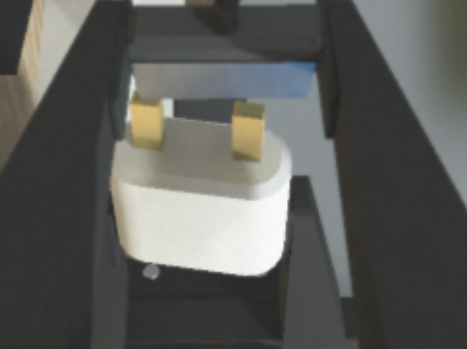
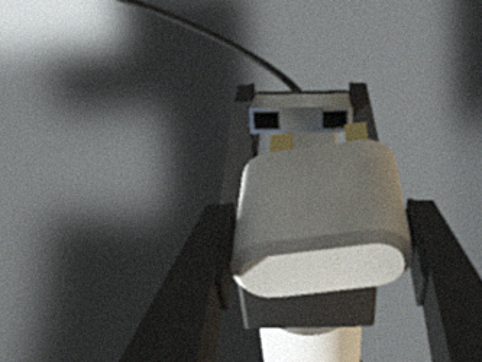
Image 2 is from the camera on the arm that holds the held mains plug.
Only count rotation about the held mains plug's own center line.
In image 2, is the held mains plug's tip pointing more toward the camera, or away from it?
away
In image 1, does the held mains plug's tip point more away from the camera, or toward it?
toward
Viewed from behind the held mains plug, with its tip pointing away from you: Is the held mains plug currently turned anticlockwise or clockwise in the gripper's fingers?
anticlockwise
